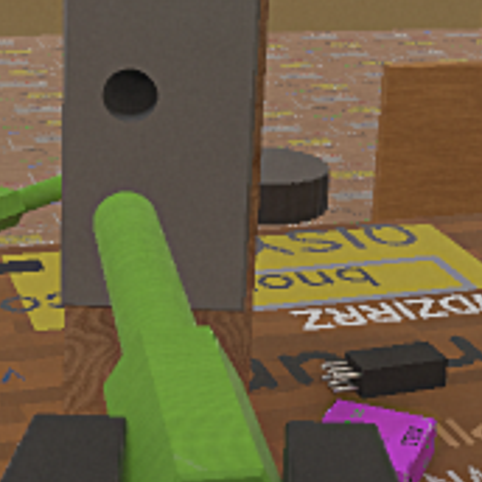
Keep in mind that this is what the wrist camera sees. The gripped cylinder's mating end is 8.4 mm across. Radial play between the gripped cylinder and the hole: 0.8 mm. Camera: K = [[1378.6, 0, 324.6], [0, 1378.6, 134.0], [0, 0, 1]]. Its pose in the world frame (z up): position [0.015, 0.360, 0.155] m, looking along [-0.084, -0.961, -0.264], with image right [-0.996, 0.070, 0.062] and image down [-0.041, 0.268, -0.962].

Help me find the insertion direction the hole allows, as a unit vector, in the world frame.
[0.00, -1.00, 0.00]
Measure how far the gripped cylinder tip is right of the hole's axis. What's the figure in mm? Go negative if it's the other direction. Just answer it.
3.7
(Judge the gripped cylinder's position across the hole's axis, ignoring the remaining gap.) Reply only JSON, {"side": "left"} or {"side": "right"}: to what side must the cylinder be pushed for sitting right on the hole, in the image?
{"side": "left"}
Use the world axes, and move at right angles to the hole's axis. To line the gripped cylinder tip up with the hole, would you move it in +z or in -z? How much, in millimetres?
0.0 mm
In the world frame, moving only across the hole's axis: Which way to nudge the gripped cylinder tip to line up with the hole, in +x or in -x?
+x
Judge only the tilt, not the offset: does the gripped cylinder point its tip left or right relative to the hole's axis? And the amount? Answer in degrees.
left, 10°
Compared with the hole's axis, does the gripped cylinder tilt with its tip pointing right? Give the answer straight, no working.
no
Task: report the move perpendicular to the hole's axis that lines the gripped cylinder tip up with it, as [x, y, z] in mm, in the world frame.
[3.7, 0.0, 0.0]
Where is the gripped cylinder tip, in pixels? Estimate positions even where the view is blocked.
[124, 220]
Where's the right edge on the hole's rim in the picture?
[158, 95]
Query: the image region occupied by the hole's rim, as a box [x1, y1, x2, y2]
[102, 68, 157, 122]
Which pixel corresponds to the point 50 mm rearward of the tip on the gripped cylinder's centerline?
[174, 390]
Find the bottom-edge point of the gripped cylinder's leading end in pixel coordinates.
[125, 244]
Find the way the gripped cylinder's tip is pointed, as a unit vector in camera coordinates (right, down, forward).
[-0.24, -0.28, 0.93]
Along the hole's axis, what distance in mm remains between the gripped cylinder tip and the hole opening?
Hard to tell when looking along the axis: roughly 53 to 79 mm. A side view would settle it.
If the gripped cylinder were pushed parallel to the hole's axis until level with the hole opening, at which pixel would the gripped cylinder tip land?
[151, 96]
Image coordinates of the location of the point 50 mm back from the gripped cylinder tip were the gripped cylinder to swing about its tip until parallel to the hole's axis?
[88, 387]
